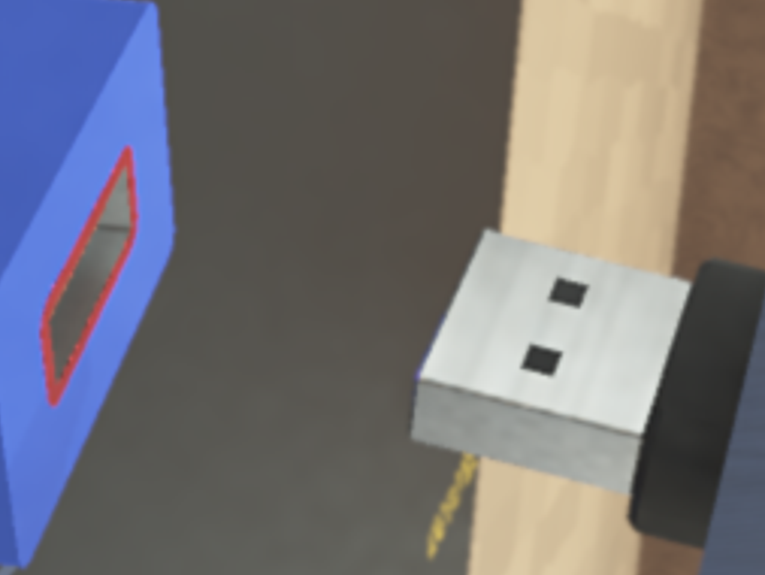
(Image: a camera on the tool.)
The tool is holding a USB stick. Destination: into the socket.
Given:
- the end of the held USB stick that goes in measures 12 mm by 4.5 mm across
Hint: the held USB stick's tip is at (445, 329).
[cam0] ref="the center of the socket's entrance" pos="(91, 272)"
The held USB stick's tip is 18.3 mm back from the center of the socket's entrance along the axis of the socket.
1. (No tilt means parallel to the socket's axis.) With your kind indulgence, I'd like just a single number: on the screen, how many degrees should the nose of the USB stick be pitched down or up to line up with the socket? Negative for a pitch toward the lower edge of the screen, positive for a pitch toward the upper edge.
-8°
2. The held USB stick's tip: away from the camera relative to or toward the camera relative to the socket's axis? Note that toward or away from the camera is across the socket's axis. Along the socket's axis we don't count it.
Away
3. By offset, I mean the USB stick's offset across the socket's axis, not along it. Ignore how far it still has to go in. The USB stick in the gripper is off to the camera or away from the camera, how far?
Away from the camera, 2 mm.
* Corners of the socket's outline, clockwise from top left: (125, 163), (131, 230), (55, 388), (47, 318)
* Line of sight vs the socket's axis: 74°
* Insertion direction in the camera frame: [-0.99, -0.11, -0.01]
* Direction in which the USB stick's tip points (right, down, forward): [-0.97, -0.25, 0.01]
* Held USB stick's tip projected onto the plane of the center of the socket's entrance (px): (98, 292)
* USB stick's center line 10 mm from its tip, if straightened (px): (634, 350)
